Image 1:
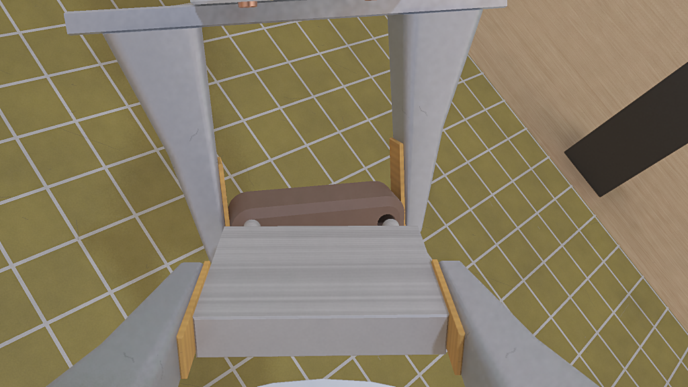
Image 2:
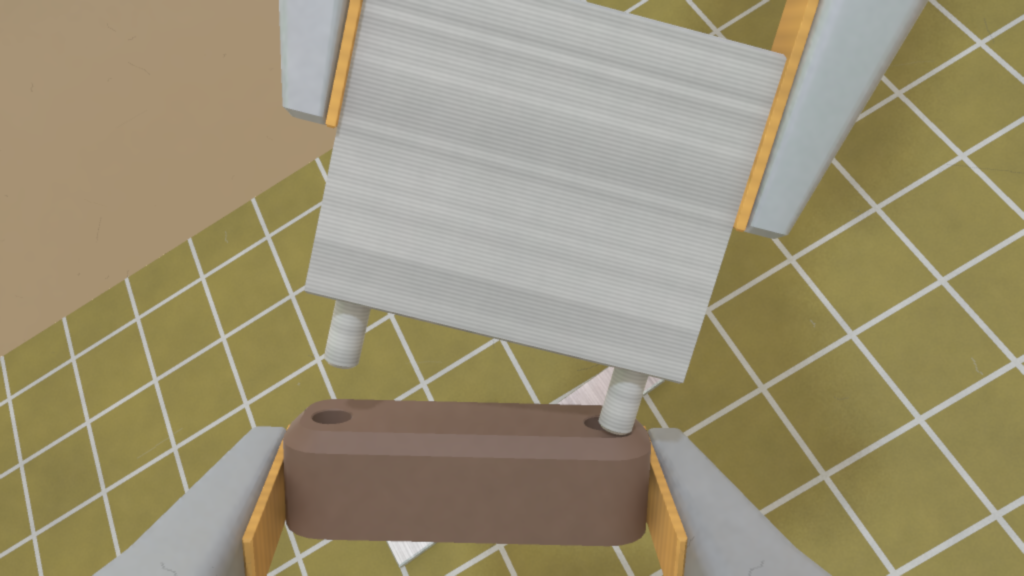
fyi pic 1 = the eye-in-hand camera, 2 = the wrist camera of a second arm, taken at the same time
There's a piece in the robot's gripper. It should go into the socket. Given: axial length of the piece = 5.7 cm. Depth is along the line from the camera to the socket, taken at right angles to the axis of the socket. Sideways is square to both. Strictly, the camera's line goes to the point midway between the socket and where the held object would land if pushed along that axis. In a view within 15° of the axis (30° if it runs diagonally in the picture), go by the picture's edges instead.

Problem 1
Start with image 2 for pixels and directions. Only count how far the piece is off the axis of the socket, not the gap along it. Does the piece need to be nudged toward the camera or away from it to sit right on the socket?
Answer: Away from it
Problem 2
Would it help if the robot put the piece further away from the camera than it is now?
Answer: Yes
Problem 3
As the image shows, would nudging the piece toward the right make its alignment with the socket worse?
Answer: Yes
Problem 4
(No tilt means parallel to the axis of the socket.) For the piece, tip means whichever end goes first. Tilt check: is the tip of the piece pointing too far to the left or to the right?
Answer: left
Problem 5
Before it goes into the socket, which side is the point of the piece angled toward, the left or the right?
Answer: It's angled toward the left.
